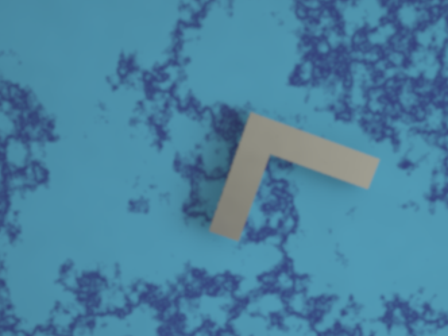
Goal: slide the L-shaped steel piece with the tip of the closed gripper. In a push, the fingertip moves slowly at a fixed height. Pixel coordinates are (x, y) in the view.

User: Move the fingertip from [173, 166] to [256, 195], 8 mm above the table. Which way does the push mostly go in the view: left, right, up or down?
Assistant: right

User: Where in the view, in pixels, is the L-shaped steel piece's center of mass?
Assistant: [280, 167]

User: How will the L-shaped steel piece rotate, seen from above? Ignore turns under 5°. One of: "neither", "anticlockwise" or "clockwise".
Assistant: anticlockwise
